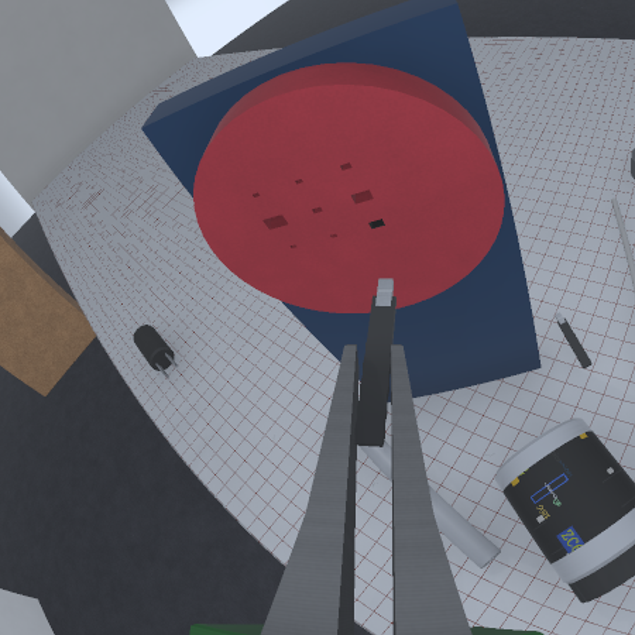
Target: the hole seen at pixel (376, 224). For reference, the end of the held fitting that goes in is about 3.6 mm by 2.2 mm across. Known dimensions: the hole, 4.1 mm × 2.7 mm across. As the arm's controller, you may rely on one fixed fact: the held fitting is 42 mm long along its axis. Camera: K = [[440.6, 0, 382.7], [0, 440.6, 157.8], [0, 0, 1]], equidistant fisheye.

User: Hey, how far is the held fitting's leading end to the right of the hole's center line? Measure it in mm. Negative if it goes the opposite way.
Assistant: 1.9
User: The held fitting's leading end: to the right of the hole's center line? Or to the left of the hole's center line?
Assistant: right
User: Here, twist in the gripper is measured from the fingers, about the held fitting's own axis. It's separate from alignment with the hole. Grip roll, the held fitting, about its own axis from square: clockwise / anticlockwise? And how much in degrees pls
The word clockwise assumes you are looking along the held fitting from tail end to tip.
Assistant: Hard to tell from this view: probably between 26° clockwise and 14° anticlockwise. I'd look again from closer, or from another side.
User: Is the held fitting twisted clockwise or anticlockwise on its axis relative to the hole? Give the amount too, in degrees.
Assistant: Can't tell exactly from this view: somewhere between 33° clockwise and 6° anticlockwise. I'd look again from closer, or from another side.
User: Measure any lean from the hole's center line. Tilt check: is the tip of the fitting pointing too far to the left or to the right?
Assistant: right
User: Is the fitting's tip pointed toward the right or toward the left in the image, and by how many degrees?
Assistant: Toward the right, 7°
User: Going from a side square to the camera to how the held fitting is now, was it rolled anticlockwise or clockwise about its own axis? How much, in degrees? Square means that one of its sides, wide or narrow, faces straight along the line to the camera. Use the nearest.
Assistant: Can't tell exactly from this view: probably between 20° clockwise and 19° anticlockwise. I'd look again from closer, or from another side.
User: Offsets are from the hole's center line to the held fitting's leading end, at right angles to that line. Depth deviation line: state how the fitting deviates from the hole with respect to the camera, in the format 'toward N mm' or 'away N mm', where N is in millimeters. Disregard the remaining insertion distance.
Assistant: toward 6.1 mm
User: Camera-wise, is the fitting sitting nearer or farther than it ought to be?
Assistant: nearer
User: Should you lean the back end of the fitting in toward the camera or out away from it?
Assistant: toward
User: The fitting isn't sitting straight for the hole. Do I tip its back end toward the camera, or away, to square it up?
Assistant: Toward
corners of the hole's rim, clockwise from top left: (368, 222), (381, 219), (384, 225), (372, 228)
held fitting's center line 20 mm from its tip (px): (378, 352)
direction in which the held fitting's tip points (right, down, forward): [0.09, -0.62, 0.78]
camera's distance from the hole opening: 13.4 cm
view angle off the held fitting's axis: 55°
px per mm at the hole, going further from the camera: 2.3
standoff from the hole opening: 26.5 mm
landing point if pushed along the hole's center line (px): (382, 209)
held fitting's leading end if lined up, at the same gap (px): (379, 295)
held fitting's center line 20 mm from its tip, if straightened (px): (389, 351)
